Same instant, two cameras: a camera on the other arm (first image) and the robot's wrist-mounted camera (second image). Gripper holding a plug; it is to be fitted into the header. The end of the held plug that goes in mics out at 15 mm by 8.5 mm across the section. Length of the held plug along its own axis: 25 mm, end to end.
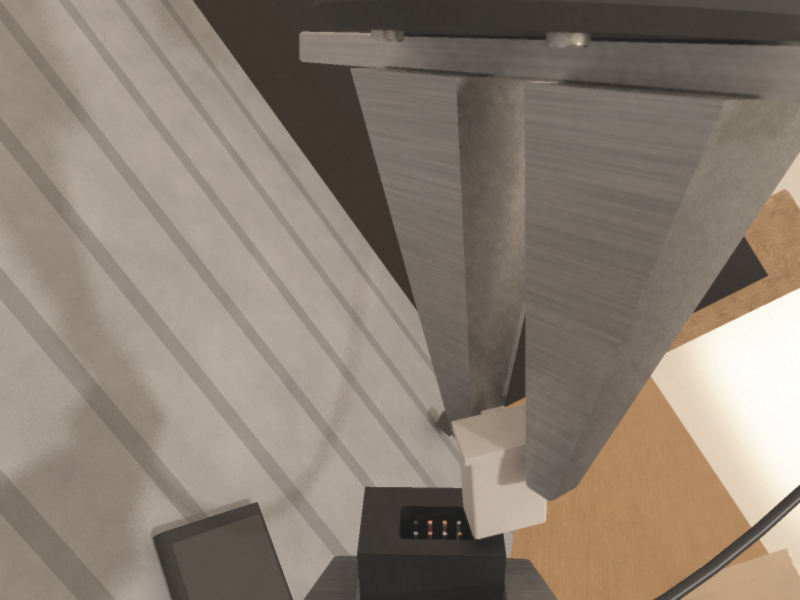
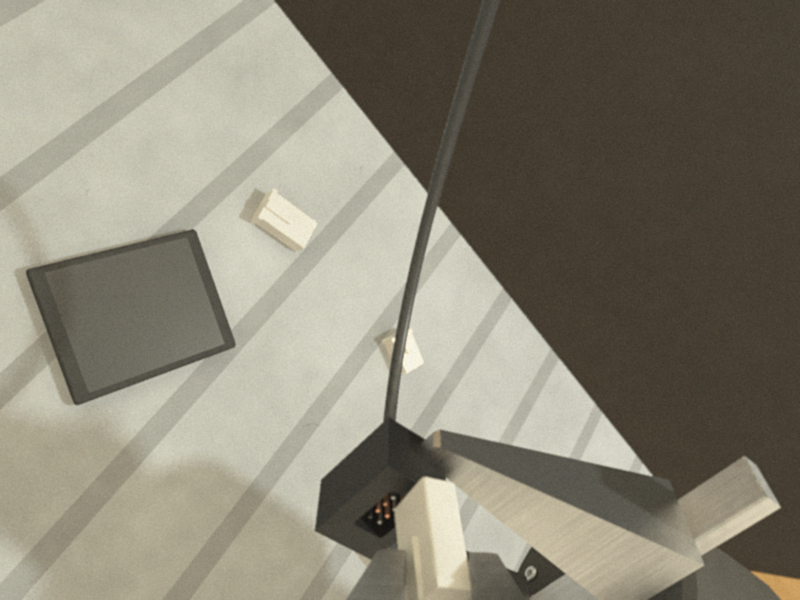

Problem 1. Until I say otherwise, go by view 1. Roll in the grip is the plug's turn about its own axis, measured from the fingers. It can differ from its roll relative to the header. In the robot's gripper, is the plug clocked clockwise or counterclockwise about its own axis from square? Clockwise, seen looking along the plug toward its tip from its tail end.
clockwise
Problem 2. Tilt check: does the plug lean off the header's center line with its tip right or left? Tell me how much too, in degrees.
right, 4 degrees
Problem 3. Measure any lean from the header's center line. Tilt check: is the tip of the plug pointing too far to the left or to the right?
right
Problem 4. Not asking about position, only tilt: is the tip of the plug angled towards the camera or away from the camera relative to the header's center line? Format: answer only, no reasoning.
away
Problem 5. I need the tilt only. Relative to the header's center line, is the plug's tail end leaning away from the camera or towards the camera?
towards
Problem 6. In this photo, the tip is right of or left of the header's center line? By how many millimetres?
right, 13.5 mm
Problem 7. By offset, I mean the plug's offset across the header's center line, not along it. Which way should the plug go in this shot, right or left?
It should go left.
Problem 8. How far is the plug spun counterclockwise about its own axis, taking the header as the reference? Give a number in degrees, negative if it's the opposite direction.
13
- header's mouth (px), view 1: [437, 522]
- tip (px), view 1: [504, 513]
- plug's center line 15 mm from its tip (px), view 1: [503, 466]
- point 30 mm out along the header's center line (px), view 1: [438, 404]
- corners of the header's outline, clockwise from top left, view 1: [400, 505], [474, 506], [476, 540], [398, 539]
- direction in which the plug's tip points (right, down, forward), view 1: [0.11, 0.79, 0.61]
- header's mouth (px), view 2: [386, 515]
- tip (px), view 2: [423, 496]
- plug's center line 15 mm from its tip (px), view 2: [431, 557]
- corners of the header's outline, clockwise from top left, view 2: [352, 523], [392, 490], [421, 506], [380, 539]
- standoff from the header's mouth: 3.1 mm
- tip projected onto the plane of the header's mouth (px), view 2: [423, 486]
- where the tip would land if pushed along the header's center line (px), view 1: [503, 524]
